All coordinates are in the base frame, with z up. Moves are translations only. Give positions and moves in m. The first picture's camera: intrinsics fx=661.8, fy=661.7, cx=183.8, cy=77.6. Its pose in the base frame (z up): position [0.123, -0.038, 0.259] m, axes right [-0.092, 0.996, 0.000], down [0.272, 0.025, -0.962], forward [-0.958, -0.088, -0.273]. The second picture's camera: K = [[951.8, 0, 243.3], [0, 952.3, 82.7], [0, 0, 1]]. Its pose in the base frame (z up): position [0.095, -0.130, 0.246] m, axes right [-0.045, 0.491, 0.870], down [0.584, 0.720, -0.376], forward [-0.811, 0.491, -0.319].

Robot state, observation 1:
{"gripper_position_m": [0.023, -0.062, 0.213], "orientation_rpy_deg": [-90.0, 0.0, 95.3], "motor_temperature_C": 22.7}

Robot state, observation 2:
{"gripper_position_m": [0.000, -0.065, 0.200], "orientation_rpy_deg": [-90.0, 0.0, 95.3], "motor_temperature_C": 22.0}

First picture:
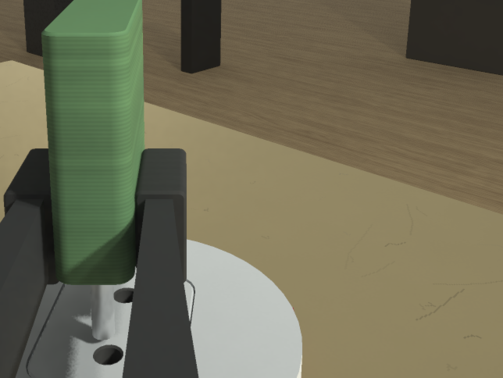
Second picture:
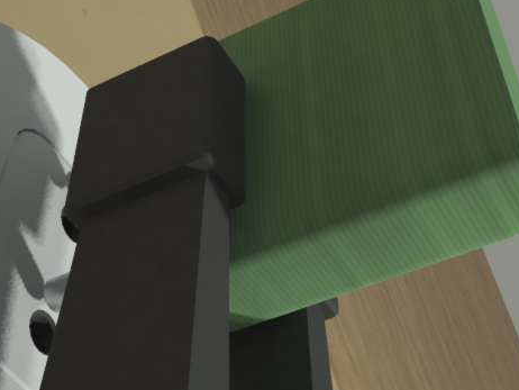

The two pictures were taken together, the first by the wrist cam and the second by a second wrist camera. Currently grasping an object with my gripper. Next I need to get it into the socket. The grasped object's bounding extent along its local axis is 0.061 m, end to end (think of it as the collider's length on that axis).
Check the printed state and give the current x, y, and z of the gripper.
[0.000, -0.065, 0.200]

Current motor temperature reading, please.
22.0 C

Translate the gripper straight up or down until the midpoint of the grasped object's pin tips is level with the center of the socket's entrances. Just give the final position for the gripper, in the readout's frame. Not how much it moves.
[0.000, -0.065, 0.199]

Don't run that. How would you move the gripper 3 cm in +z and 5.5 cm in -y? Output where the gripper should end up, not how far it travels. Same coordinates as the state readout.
[0.000, -0.120, 0.230]

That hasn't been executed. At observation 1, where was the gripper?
[0.023, -0.062, 0.213]
